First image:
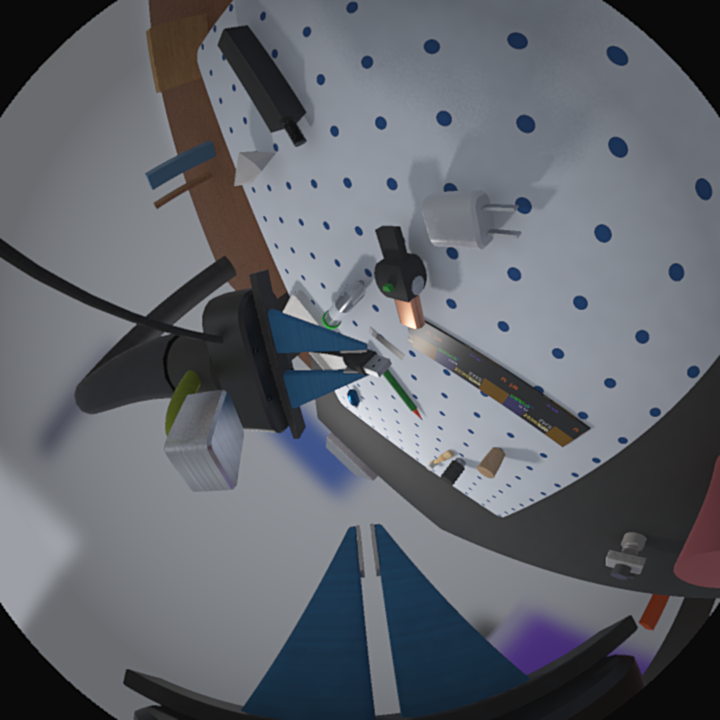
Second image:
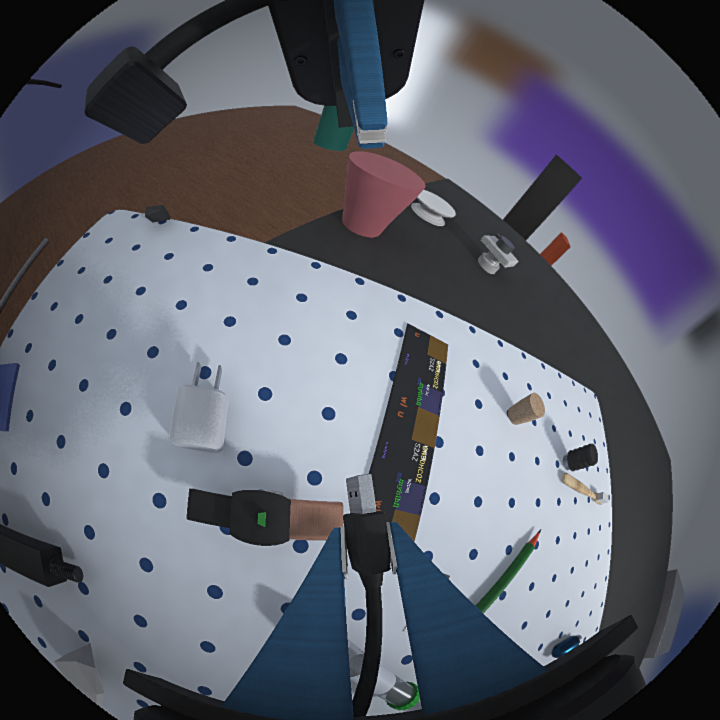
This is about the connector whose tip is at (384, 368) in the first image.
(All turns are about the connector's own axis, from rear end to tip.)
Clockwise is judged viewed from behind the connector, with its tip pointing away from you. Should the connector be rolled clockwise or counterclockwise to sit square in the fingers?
Counterclockwise

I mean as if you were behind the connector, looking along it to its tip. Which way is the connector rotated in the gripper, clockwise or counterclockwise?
Clockwise

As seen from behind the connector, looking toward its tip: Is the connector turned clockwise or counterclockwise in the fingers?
Clockwise
